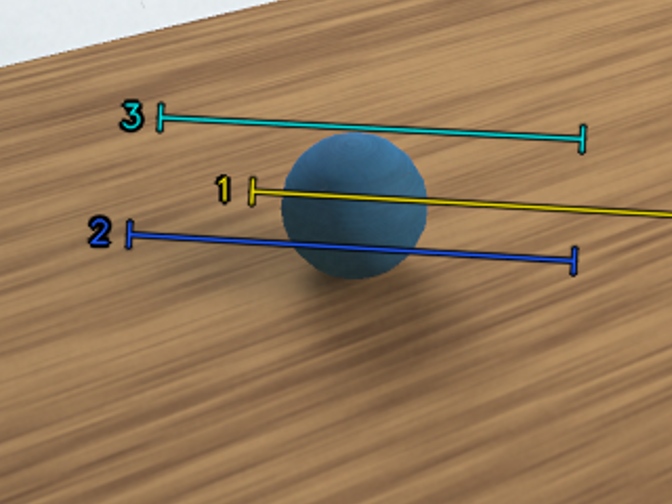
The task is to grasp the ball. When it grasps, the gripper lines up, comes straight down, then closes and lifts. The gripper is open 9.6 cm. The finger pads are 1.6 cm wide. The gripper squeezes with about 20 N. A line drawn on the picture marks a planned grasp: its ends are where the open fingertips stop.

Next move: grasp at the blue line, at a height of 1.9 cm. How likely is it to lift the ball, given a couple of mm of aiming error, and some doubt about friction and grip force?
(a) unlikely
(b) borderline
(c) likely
a
